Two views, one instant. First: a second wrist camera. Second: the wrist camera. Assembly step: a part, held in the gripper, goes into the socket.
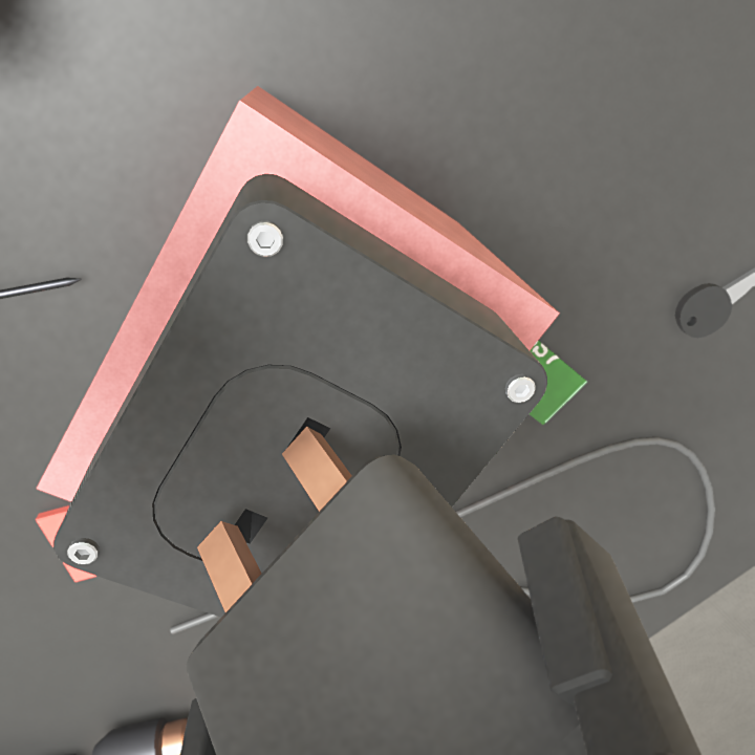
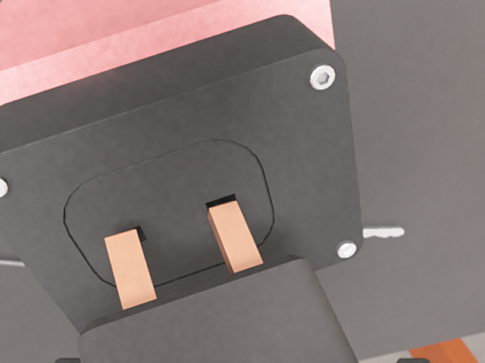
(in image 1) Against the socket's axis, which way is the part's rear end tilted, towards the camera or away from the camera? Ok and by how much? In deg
Away, 9°
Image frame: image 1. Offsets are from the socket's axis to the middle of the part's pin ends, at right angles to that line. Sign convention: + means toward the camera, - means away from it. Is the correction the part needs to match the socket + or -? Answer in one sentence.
The correction is -.
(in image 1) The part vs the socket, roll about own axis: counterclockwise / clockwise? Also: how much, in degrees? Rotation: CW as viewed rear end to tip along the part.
Clockwise, 13°
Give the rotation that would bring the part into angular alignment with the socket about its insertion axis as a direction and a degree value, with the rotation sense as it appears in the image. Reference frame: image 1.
anticlockwise 13 deg
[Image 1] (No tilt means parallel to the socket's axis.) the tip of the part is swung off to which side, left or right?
left
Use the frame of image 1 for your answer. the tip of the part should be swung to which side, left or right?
right
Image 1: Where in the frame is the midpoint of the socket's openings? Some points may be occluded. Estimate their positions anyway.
[277, 483]
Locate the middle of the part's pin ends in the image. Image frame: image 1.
[258, 488]
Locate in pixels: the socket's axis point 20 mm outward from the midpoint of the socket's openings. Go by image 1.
[276, 563]
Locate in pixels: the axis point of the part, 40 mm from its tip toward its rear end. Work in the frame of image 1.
[377, 696]
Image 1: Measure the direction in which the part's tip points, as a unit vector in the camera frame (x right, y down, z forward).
[-0.51, -0.55, 0.66]
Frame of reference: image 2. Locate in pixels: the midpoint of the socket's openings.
[175, 221]
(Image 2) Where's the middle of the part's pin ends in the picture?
[172, 221]
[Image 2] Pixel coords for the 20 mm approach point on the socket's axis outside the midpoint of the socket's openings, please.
[187, 288]
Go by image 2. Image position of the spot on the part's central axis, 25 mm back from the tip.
[211, 334]
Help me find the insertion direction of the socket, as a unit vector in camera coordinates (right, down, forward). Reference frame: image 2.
[-0.23, -0.56, 0.80]
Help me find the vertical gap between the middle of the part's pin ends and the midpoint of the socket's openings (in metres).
0.004 m
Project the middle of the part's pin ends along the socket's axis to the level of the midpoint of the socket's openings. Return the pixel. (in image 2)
[170, 209]
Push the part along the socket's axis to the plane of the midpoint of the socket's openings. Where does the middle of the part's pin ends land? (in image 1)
[259, 475]
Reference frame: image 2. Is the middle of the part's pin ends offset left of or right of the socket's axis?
Left
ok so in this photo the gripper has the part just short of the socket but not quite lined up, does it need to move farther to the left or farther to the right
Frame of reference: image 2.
farther to the right
